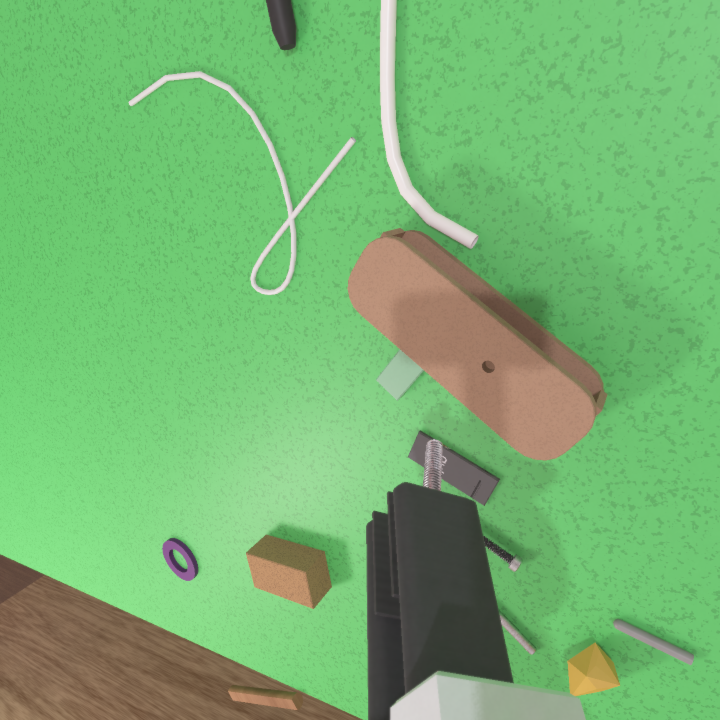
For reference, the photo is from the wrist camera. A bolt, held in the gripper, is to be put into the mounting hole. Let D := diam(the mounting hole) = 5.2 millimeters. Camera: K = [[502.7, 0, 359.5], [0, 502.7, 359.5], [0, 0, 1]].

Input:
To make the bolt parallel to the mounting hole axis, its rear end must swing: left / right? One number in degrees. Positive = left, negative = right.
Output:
+21

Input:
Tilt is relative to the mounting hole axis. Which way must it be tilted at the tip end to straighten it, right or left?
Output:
right

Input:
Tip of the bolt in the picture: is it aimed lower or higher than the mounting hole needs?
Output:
higher

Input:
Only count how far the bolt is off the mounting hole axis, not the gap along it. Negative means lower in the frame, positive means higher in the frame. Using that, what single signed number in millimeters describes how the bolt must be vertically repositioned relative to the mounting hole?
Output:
+2.1 mm

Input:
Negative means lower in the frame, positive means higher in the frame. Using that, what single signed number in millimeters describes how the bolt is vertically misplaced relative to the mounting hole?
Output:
-2.1 mm

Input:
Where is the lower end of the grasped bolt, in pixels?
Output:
[434, 445]

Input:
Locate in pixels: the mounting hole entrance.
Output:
[488, 366]

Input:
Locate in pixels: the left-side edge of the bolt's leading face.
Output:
[426, 444]

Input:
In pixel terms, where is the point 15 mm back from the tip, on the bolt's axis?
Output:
[432, 482]

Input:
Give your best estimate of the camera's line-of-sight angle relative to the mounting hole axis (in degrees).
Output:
27°

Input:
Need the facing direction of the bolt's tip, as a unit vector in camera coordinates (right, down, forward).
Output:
[0.17, -0.53, 0.83]

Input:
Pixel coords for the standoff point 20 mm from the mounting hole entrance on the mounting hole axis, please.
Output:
[471, 385]

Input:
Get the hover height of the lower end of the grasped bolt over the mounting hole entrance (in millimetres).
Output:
61.9 mm

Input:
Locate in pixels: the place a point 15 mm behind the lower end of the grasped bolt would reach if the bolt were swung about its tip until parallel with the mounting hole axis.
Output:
[412, 470]
